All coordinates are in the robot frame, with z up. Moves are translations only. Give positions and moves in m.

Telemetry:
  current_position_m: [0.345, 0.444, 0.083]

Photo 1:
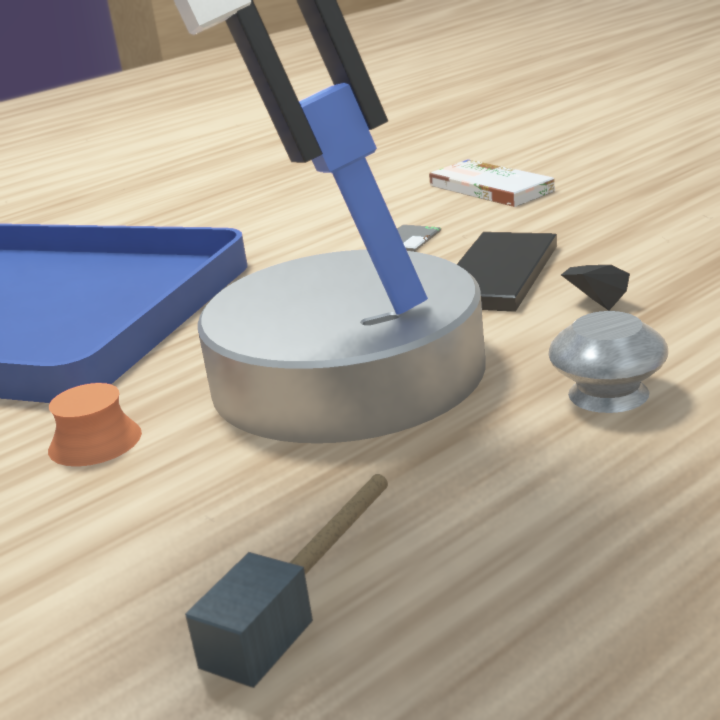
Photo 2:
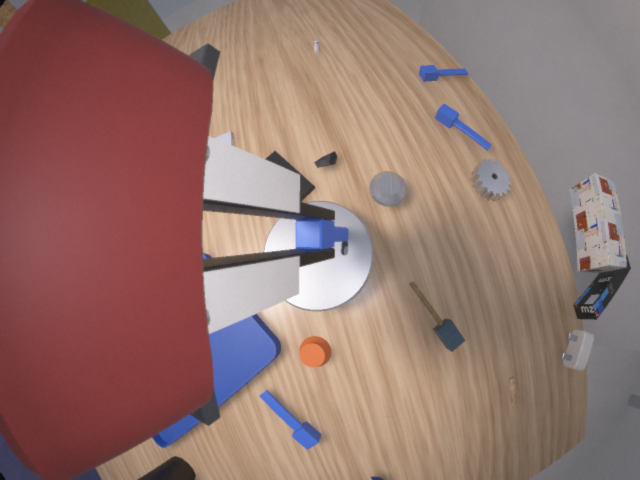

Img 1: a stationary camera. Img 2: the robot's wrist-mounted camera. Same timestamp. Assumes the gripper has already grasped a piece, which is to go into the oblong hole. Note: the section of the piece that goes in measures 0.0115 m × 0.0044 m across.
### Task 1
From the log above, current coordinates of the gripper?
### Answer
[0.345, 0.444, 0.083]
